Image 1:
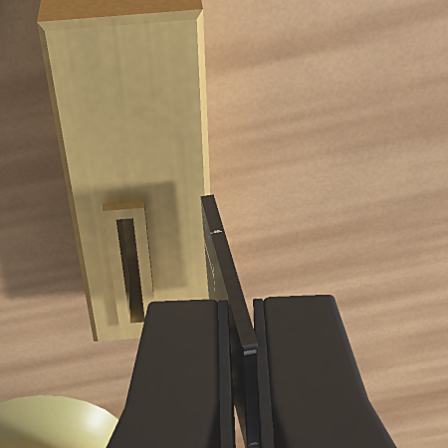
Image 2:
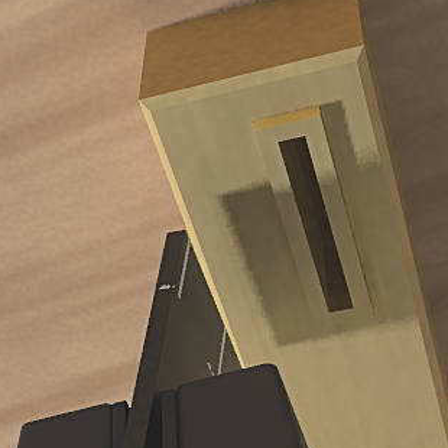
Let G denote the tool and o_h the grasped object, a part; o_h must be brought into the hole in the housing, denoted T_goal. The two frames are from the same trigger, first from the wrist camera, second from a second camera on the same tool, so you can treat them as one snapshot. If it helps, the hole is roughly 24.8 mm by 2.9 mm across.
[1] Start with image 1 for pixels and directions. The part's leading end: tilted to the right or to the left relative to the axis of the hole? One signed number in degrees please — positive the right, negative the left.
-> -5
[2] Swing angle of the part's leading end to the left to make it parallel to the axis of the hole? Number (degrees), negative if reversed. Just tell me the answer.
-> -5
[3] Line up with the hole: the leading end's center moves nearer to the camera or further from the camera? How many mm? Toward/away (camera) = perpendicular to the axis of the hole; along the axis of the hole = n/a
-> further, 6.3 mm
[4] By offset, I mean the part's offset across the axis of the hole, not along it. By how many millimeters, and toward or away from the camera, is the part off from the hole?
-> 6.3 mm toward the camera.
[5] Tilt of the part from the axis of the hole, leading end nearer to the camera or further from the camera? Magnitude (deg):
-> 0°
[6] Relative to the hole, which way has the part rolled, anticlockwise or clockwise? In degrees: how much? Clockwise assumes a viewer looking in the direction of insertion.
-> anticlockwise, 1°
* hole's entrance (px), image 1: [131, 273]
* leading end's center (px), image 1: [211, 250]
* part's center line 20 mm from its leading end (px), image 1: [234, 339]
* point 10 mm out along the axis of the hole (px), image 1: [132, 315]
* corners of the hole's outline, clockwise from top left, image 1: [115, 219], [133, 218], [145, 322], [129, 323]
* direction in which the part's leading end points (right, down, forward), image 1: [-0.14, -0.62, 0.78]
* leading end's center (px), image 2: [209, 309]
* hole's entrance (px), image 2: [317, 229]
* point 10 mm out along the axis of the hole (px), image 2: [322, 290]
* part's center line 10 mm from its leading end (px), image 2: [199, 373]
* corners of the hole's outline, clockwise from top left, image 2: [277, 141], [305, 135], [353, 308], [328, 312]
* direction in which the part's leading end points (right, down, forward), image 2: [0.19, -0.66, 0.73]
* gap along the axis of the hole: 2.6 mm
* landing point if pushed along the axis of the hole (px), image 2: [209, 293]
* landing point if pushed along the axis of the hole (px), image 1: [209, 240]
